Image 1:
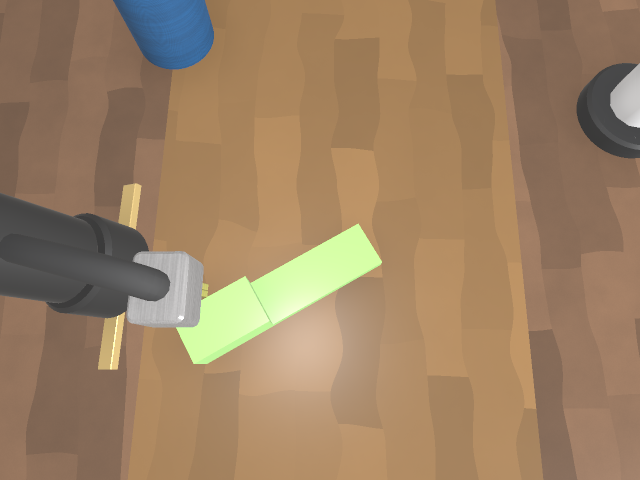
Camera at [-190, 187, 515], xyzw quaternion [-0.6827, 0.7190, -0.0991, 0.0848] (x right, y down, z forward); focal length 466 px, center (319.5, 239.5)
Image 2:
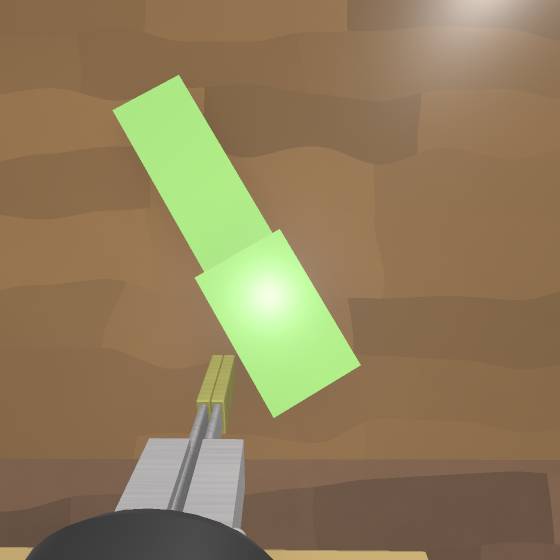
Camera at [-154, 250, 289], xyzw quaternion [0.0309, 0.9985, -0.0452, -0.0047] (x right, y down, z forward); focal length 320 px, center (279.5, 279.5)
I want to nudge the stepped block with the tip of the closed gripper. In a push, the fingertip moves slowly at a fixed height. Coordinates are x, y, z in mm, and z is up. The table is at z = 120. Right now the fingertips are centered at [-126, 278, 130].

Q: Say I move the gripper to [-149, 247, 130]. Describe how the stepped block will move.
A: It slides, and turns counterclockwise by about 15° (seen from above).
